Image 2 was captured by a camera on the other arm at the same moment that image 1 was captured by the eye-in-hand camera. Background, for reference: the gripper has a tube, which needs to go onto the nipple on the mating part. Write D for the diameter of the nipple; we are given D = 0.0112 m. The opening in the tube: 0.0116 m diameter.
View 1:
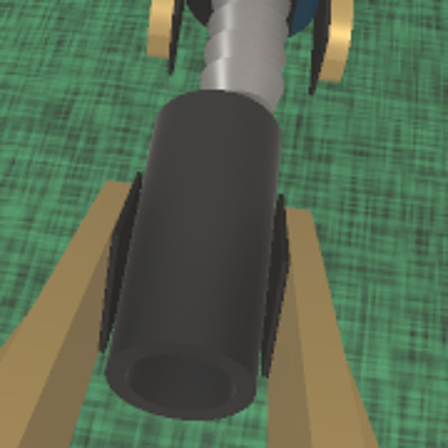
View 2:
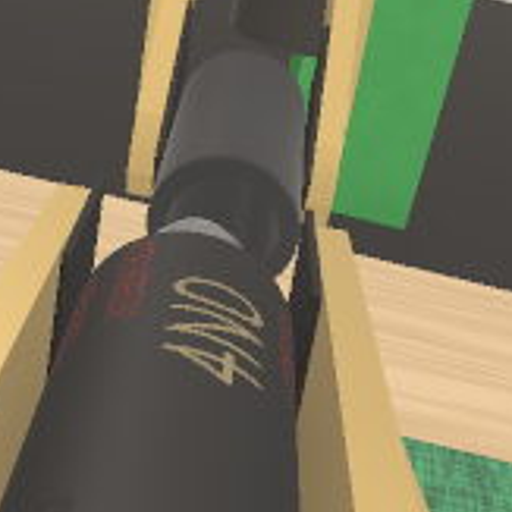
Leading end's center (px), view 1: (218, 133)
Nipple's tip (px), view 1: (238, 111)
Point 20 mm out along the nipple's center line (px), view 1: (223, 243)
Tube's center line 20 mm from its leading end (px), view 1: (199, 260)
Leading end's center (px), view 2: (222, 228)
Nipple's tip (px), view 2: (194, 260)
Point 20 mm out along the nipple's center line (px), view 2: (204, 203)
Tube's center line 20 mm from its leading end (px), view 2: (235, 156)
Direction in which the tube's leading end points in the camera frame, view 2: [-0.09, 0.44, -0.89]
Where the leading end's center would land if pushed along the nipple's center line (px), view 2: (220, 244)
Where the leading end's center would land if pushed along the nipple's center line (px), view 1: (222, 99)

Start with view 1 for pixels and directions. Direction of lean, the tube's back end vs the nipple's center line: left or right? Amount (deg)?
1° left

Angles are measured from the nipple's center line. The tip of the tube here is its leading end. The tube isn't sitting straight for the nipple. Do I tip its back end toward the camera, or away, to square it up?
Away

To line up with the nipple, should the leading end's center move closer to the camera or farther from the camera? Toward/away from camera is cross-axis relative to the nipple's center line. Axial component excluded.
Farther

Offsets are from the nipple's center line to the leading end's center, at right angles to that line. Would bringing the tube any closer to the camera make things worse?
Yes

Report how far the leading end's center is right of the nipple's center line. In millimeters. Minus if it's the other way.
-2

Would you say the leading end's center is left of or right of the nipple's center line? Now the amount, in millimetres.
2 mm left
